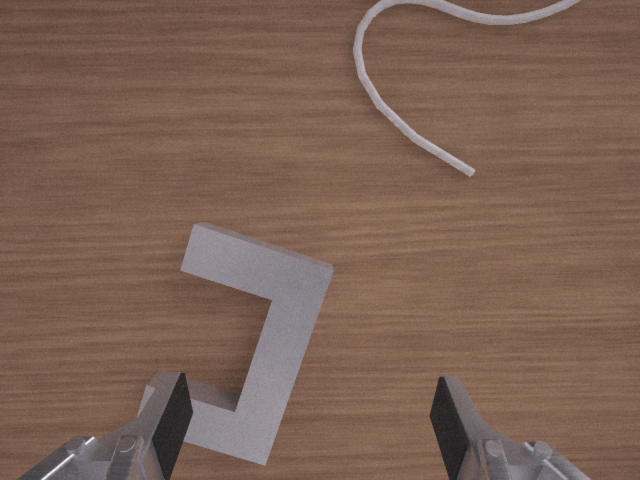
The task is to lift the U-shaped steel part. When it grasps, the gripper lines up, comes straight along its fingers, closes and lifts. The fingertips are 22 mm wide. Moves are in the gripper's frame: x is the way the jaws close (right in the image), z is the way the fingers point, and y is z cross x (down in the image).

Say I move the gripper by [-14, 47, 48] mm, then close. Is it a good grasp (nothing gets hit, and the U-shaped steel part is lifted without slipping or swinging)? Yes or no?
No

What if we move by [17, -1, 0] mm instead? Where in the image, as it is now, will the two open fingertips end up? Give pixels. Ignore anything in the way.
[232, 391] and [477, 394]

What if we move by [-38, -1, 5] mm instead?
[98, 378] and [336, 382]
